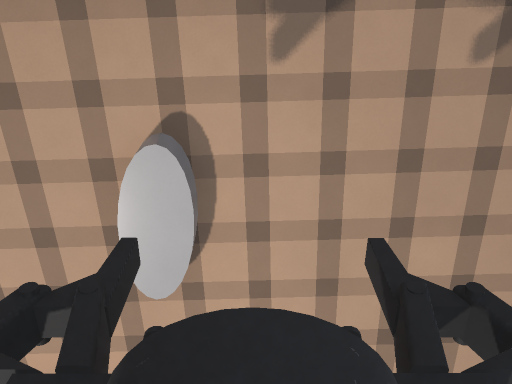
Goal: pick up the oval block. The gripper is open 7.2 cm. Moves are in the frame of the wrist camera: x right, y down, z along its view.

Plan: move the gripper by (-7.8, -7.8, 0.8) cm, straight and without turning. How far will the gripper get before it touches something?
All the way

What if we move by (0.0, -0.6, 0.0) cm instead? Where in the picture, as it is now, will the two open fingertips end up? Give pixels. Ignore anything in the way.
(139, 232) and (366, 232)

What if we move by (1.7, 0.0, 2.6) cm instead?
(201, 242) and (393, 242)
